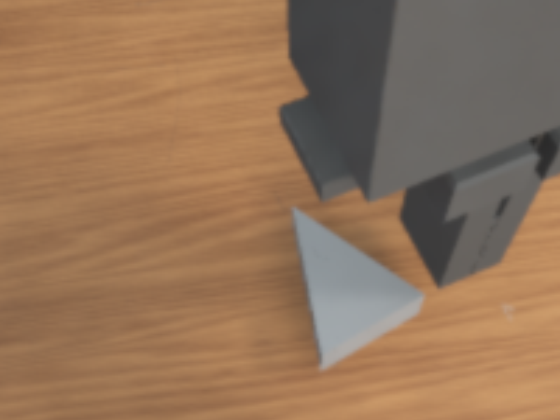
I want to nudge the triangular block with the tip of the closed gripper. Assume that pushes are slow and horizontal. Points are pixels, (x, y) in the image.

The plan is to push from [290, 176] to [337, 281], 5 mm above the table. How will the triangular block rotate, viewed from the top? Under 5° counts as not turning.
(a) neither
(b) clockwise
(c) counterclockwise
c
